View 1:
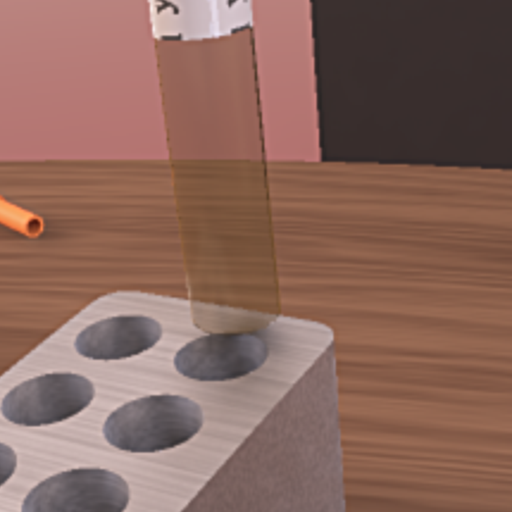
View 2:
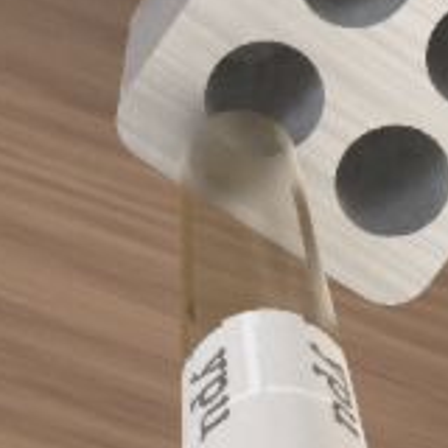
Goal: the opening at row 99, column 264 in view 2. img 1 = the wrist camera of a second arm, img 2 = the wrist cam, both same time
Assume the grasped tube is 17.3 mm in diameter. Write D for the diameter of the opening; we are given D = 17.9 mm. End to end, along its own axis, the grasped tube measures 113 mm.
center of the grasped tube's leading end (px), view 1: (237, 318)
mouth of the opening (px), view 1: (220, 356)
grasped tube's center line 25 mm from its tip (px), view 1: (222, 196)
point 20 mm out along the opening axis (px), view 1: (208, 260)
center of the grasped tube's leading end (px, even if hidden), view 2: (237, 163)
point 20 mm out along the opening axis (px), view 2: (274, 145)
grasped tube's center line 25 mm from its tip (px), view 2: (247, 242)
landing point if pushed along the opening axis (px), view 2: (236, 156)
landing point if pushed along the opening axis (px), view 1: (238, 330)
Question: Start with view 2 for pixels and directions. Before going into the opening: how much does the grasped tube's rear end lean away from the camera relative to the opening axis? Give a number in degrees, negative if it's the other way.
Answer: +3.1
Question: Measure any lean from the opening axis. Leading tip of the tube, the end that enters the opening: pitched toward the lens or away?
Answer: Toward the lens
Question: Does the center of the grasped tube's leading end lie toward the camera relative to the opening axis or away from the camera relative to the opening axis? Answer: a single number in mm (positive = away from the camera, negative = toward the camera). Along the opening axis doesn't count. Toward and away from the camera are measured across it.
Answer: +8.1
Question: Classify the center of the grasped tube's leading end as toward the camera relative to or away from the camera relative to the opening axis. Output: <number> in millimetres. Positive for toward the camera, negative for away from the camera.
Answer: -8.1
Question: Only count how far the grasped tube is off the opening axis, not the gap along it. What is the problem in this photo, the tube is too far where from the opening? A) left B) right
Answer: A
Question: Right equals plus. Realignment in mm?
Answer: 5.4 mm
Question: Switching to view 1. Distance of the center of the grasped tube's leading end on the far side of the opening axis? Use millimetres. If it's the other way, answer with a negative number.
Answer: +8.9
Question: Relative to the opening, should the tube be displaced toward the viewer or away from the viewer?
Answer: Toward the viewer
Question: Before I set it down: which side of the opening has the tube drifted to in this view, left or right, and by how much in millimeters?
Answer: Right, 3.9 millimeters
